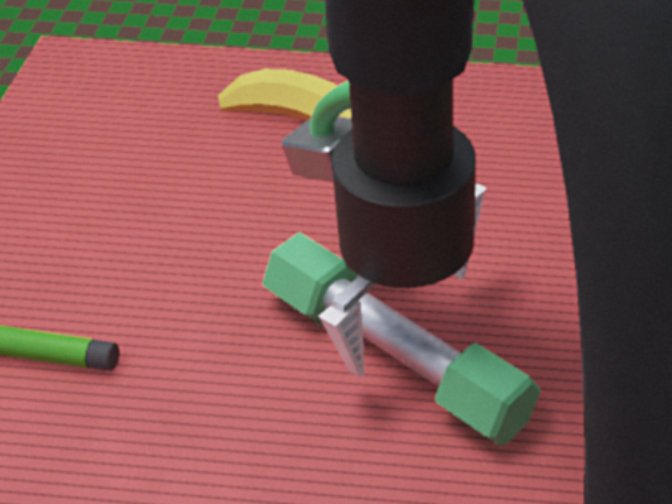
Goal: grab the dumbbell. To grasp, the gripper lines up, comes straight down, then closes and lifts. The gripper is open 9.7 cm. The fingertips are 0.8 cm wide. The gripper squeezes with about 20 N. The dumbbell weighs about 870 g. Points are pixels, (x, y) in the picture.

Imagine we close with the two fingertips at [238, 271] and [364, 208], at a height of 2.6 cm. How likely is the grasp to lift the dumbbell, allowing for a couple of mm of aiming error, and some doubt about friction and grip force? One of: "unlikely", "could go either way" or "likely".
unlikely
